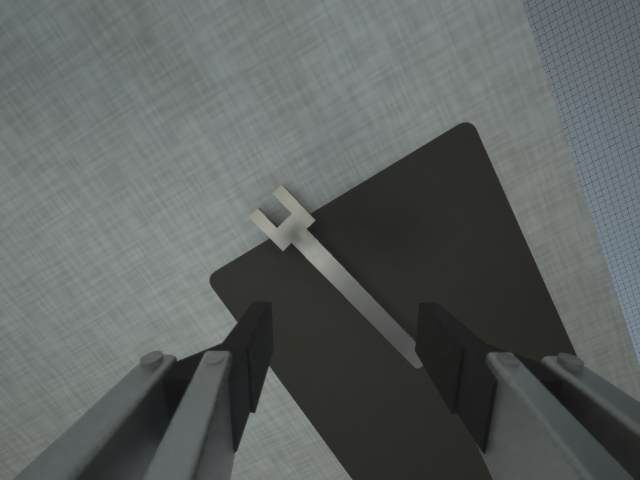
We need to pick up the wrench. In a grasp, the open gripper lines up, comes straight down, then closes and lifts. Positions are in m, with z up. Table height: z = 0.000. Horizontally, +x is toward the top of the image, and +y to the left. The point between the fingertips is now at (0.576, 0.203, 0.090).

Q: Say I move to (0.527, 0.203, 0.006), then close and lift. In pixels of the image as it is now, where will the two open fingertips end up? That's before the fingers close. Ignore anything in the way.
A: (295, 324) and (369, 325)

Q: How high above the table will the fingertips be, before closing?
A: 0.006 m

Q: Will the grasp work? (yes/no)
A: no

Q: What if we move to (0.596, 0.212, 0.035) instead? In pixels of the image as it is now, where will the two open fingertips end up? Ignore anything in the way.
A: (272, 246) and (368, 247)

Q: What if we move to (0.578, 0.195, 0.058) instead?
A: (297, 290) and (407, 290)

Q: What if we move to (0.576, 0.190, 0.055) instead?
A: (309, 290) and (415, 290)

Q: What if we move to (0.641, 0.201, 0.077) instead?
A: (275, 158) and (419, 159)
